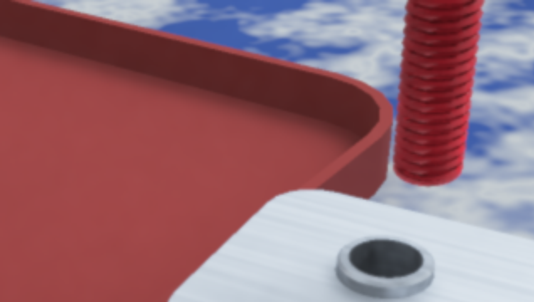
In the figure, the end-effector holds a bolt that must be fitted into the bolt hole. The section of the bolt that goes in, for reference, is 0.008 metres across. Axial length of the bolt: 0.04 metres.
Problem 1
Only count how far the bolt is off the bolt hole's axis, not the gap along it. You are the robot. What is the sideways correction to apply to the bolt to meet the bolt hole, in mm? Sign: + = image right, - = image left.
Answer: -3.4 mm
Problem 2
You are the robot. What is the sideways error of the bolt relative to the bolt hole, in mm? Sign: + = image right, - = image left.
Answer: +3.4 mm
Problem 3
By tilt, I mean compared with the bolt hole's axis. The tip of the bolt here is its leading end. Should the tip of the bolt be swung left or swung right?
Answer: It should be swung left.
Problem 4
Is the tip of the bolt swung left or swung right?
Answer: It's swung right.
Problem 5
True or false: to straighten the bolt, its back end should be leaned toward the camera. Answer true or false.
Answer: false
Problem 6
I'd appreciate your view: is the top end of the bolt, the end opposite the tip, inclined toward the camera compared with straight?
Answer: Yes
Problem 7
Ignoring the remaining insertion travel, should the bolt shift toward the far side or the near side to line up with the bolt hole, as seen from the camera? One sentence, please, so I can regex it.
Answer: It should shift toward the near side.
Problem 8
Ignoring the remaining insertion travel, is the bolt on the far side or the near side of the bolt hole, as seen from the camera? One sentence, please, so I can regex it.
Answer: It is on the far side.
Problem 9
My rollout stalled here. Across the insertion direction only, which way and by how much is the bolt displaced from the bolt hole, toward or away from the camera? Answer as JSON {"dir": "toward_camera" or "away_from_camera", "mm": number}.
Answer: {"dir": "away_from_camera", "mm": 1.5}
